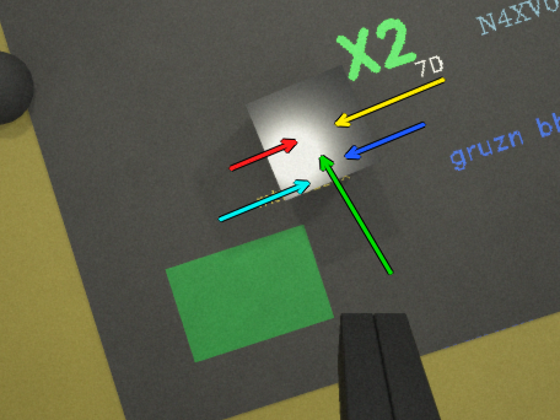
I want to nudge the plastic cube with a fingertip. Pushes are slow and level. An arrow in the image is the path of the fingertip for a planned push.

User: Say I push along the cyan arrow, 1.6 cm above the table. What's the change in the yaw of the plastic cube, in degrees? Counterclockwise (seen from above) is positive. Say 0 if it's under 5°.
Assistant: 31
